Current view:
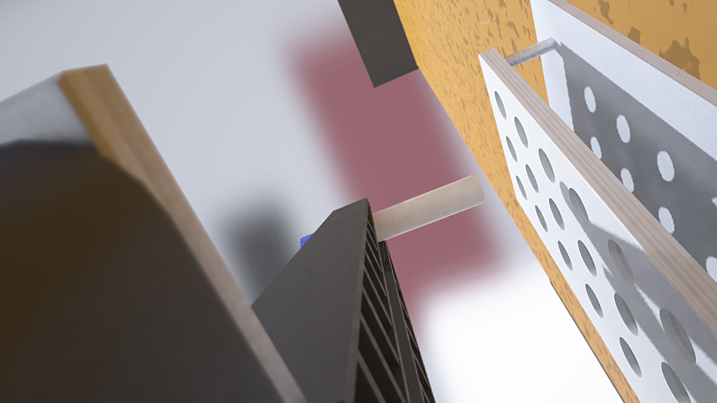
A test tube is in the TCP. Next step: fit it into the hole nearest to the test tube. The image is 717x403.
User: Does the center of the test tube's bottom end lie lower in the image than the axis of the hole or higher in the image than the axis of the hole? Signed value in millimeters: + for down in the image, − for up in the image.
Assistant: -0.9
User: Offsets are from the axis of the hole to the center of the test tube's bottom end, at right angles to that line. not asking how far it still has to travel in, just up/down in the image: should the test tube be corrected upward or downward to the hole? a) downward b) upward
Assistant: a
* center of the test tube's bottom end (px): (480, 188)
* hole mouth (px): (546, 165)
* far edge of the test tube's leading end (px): (479, 188)
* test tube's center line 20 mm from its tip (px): (422, 210)
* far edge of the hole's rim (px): (542, 167)
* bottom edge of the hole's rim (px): (553, 183)
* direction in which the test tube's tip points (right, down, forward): [0.92, -0.36, -0.16]
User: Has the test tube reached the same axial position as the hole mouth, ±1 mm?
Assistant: no
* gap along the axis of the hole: 21.6 mm
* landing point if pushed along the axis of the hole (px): (545, 163)
